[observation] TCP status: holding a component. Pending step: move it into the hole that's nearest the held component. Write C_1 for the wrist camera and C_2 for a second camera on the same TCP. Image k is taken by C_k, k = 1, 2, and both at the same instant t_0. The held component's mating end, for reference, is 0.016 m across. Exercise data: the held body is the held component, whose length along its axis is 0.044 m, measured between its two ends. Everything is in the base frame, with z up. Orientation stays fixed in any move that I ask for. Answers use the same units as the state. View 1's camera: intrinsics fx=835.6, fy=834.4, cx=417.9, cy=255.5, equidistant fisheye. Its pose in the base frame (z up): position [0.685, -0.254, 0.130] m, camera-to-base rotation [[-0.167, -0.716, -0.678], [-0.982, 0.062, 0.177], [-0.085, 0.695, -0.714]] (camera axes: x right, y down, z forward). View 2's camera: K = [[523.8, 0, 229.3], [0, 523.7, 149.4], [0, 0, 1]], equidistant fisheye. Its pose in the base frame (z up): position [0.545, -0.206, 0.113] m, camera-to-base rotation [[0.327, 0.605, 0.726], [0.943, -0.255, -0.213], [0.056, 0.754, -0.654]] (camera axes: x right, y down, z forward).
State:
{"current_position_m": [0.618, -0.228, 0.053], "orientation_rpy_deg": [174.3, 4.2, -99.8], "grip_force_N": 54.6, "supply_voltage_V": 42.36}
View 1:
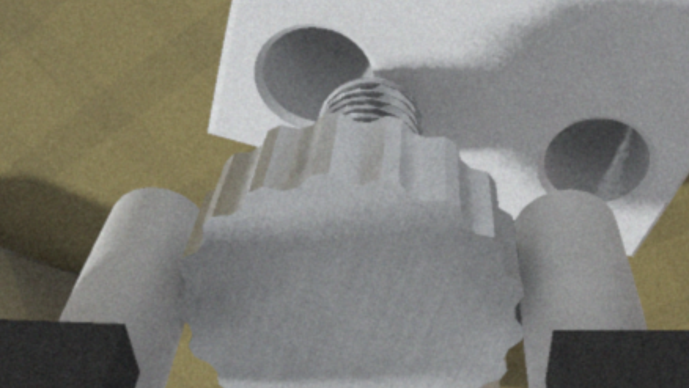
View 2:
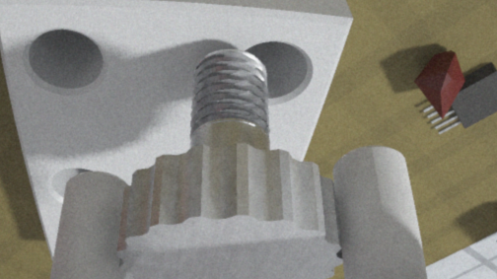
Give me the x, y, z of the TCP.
[0.618, -0.228, 0.053]
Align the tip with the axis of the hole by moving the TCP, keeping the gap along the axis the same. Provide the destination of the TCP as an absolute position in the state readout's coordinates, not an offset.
[0.624, -0.220, 0.053]
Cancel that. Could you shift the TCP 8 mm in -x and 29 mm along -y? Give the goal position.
[0.610, -0.257, 0.053]
